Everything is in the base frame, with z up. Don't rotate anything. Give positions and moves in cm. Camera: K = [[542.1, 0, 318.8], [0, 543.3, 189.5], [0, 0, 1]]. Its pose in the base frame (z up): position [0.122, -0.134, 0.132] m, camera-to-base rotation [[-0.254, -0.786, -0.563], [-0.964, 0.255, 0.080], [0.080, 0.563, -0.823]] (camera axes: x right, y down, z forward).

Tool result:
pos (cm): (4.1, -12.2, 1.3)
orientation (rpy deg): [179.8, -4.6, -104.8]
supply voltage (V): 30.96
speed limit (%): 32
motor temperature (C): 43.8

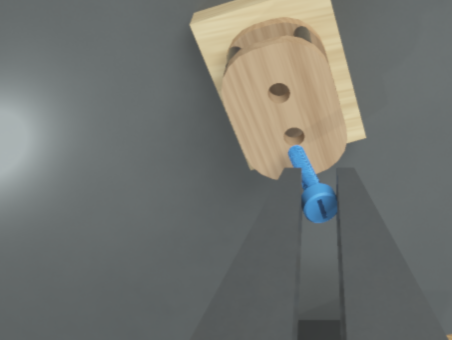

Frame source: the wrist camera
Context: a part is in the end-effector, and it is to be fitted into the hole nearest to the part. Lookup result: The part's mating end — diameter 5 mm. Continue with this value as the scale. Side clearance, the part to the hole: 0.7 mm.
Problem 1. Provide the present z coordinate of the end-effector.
1.3 cm

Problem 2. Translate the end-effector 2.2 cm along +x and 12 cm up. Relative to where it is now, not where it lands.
(2.2, 0.0, 12.0)

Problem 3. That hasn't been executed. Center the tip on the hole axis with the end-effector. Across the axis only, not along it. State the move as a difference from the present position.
(0.3, 0.0, 0.0)
